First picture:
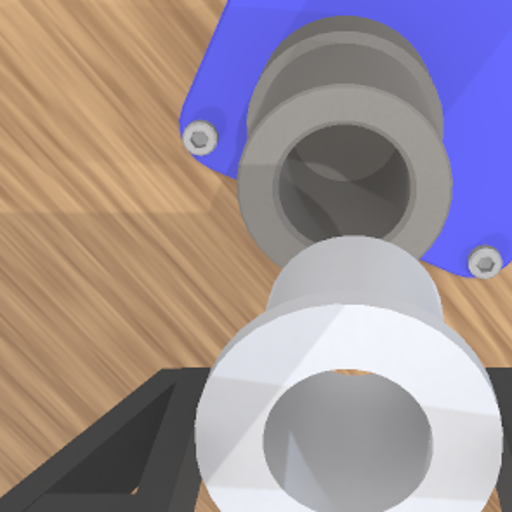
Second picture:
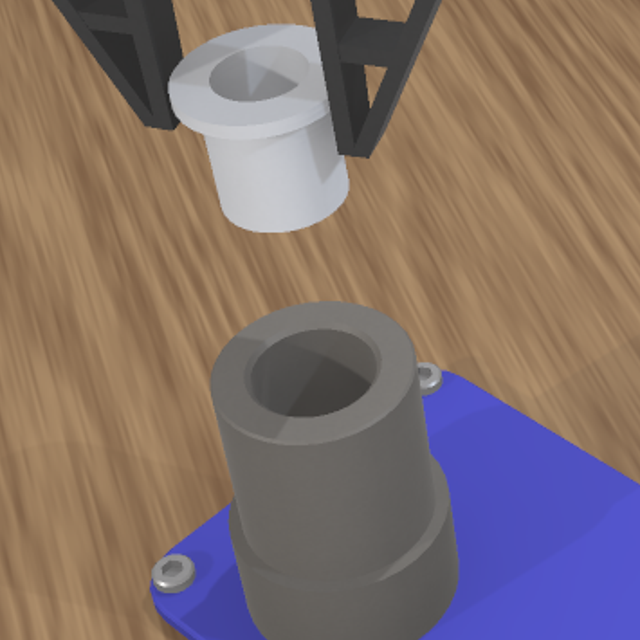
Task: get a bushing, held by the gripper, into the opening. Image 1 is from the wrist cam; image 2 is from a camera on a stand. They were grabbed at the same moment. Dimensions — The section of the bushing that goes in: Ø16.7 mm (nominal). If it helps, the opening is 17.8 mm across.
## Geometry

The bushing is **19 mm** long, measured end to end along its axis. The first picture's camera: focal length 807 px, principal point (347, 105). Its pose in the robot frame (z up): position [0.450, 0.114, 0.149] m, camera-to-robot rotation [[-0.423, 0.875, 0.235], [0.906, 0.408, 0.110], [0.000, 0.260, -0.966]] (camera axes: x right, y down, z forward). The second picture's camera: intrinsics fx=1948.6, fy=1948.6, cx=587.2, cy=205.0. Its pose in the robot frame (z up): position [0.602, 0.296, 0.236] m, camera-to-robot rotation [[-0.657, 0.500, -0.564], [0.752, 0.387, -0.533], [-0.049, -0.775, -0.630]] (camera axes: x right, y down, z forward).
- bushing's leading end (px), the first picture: (354, 317)
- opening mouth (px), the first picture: (344, 190)
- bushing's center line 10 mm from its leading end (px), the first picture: (351, 377)
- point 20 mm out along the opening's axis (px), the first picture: (343, 256)
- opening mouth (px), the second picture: (313, 368)
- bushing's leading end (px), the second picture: (285, 192)
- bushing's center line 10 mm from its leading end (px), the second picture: (271, 130)
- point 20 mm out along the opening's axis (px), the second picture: (292, 260)
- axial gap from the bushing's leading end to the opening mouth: 32.2 mm
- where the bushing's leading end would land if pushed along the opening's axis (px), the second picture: (318, 371)
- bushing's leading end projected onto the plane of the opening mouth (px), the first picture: (352, 193)
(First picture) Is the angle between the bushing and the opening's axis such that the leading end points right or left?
right
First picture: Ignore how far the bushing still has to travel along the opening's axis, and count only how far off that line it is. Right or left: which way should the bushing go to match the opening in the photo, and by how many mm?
Left, 1.1 mm
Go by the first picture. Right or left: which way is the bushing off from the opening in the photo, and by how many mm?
Right, 1.1 mm
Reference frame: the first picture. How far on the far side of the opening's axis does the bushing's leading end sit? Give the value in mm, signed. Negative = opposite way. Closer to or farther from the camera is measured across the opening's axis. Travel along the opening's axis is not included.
0.5
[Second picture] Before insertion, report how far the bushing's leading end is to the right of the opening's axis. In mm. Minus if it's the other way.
0.7
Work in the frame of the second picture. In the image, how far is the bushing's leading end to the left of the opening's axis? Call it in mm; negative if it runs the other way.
-0.7
